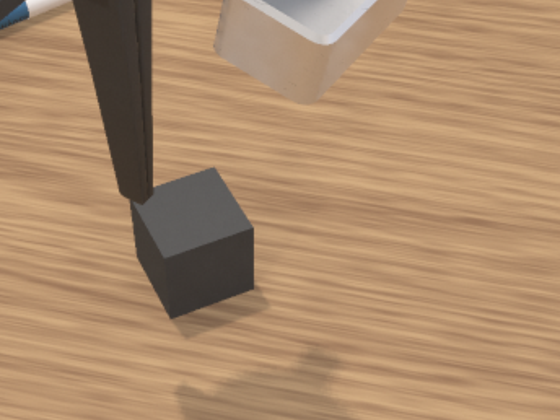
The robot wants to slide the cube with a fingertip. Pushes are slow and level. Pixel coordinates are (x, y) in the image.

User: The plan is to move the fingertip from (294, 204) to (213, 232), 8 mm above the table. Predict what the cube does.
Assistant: It slides, and turns counterclockwise by about 15° (seen from above).
